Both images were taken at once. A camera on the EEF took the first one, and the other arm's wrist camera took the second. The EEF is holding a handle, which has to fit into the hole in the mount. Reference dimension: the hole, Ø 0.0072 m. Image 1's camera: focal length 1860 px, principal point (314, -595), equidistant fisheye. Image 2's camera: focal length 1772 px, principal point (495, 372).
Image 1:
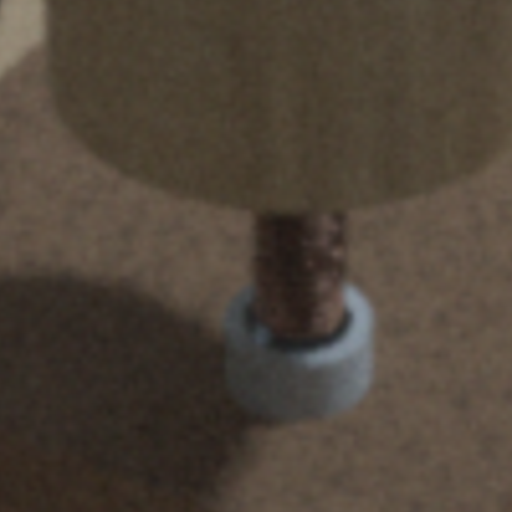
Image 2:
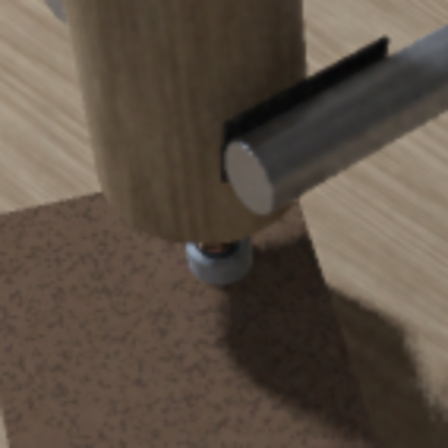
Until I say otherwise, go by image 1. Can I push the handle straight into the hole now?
Yes. It's lined up and straight, so push it straight in.
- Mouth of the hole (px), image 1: (297, 318)
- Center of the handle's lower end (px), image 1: (299, 310)
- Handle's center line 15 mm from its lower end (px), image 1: (298, 129)
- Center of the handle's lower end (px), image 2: (216, 237)
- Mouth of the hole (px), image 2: (218, 239)
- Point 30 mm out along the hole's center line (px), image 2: (200, 114)
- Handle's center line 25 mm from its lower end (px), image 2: (202, 134)
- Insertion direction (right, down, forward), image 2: [-0.06, 0.50, 0.87]
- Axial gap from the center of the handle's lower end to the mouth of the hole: 0.6 mm
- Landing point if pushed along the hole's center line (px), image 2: (216, 239)
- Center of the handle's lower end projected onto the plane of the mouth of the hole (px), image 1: (299, 317)
